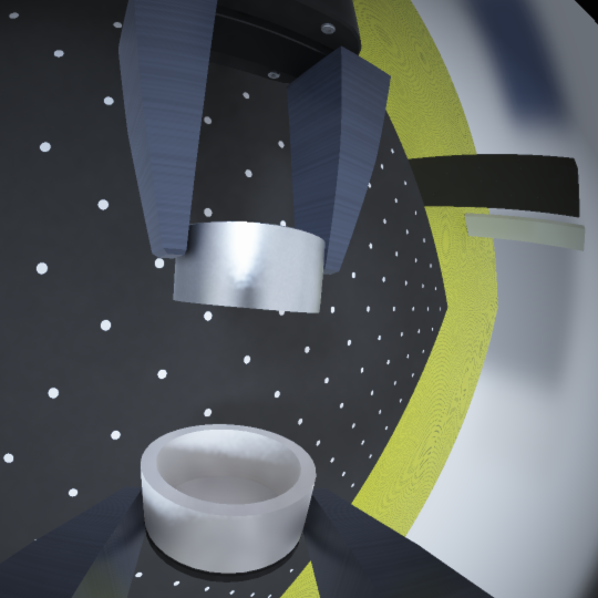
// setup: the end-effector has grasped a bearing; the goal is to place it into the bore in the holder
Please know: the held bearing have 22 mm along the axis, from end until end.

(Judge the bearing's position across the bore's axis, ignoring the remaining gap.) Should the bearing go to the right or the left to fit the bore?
It should go to the left.
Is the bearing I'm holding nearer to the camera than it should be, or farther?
It's farther than it should be.
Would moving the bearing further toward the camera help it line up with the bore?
Yes
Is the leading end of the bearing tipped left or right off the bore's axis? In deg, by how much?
1 deg left
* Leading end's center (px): (246,304)
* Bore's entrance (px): (229,460)
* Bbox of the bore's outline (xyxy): [156, 429, 300, 504]
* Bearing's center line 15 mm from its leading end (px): (249,256)
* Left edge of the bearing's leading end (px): (174,299)
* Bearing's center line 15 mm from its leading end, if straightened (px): (248,256)
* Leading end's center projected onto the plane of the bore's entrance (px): (236,443)
